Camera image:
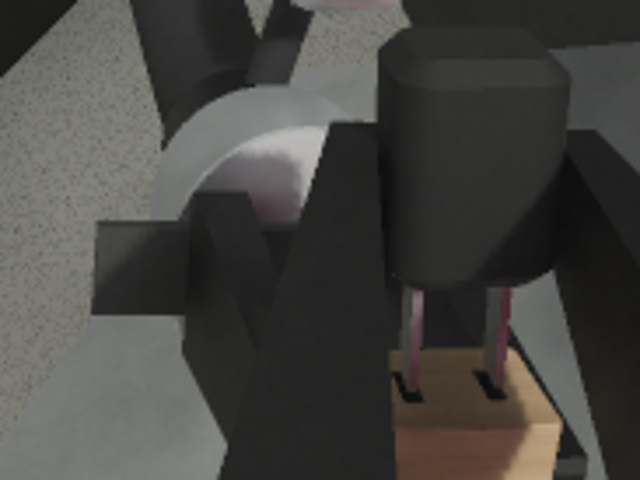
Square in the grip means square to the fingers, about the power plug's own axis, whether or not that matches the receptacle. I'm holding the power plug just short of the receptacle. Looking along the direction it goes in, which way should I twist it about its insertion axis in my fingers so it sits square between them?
Clockwise

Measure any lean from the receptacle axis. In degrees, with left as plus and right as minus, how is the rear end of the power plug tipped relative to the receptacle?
+4°

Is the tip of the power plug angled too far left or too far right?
Too far right

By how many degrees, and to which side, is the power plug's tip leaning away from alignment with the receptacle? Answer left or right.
4 degrees, right

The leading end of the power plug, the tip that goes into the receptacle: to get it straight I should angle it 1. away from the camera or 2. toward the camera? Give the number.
2

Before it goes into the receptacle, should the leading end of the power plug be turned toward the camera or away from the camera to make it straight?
toward

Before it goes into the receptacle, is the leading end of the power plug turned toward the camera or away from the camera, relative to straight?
away
